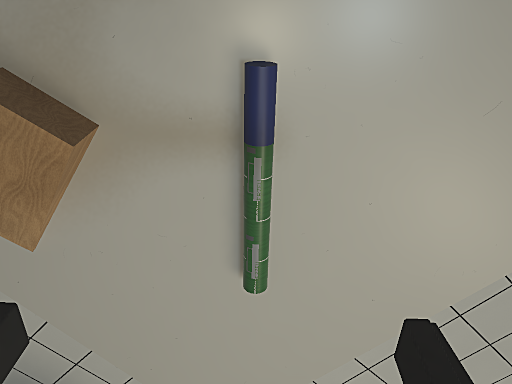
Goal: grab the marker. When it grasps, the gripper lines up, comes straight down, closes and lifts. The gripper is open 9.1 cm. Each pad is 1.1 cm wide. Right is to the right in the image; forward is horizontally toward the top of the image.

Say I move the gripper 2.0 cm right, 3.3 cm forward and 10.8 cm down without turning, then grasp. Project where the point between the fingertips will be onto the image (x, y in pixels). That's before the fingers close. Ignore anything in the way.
(281, 89)

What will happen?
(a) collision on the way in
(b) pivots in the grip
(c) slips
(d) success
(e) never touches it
e
